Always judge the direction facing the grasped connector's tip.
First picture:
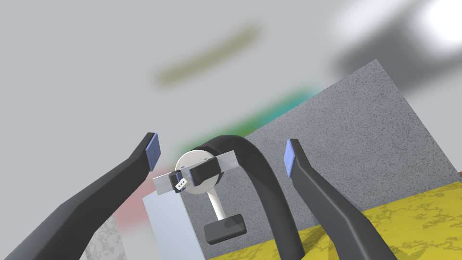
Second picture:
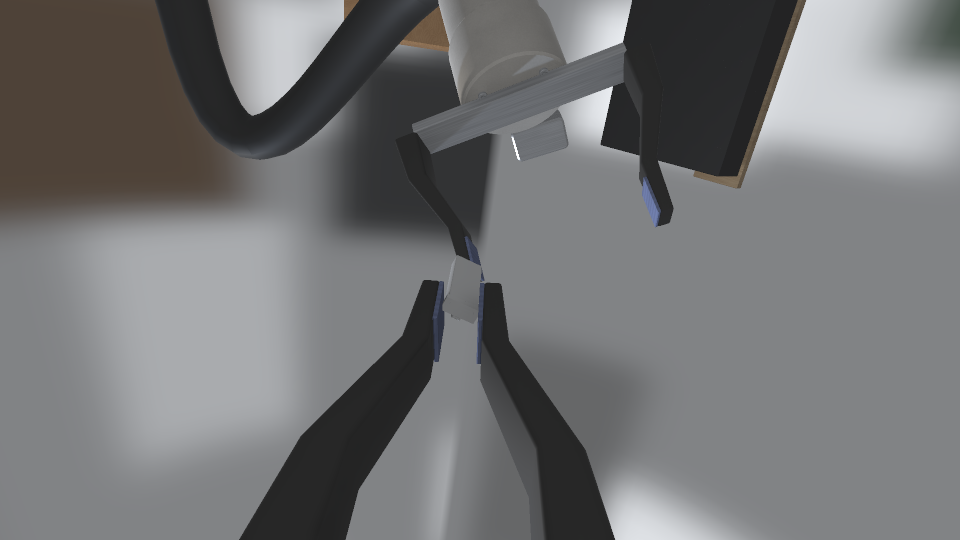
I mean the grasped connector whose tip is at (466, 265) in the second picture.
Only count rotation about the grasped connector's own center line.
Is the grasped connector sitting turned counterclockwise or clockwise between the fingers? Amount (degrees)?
counterclockwise, 26°

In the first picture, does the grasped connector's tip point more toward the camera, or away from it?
toward
